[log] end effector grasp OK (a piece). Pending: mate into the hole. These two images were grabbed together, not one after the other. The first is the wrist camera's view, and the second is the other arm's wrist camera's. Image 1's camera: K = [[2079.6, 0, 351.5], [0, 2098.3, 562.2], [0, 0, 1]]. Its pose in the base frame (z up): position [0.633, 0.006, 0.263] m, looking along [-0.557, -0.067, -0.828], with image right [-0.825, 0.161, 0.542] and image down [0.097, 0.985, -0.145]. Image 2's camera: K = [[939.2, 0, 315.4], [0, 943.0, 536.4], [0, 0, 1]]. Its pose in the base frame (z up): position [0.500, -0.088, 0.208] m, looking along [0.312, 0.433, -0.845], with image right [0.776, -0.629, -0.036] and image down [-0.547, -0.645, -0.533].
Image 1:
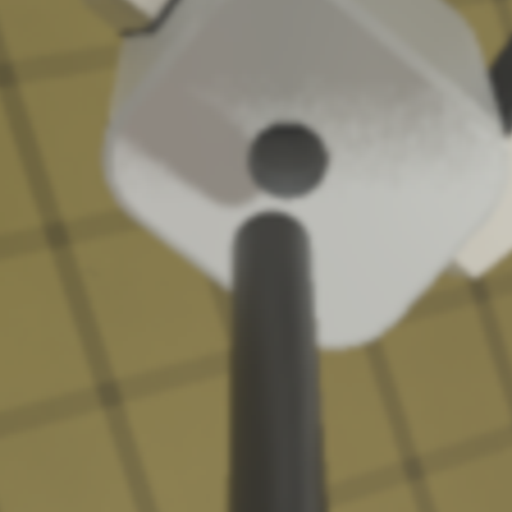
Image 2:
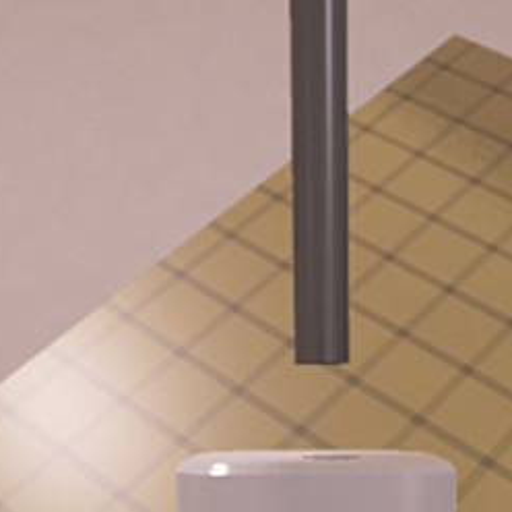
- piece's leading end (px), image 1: (271,248)
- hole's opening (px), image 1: (287,160)
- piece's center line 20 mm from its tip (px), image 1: (274,363)
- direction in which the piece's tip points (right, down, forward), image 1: [-0.04, -0.53, 0.85]
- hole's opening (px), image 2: (331,457)
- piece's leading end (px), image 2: (321,363)
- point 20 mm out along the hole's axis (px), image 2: (331,271)
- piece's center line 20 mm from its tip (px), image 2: (320,179)
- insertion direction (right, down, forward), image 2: [0.00, 0.99, 0.15]
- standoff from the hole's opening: 10.3 mm
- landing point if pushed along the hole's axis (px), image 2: (321,455)
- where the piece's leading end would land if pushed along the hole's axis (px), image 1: (271,198)
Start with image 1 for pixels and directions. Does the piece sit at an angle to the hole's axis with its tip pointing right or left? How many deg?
0°
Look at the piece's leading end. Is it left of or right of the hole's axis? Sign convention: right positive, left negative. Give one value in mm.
-1.4
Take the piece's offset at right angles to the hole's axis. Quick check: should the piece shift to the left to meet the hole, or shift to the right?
It should shift to the right.
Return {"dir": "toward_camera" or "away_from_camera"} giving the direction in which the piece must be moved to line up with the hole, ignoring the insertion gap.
{"dir": "toward_camera"}
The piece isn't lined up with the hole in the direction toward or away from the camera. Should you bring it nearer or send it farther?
Nearer
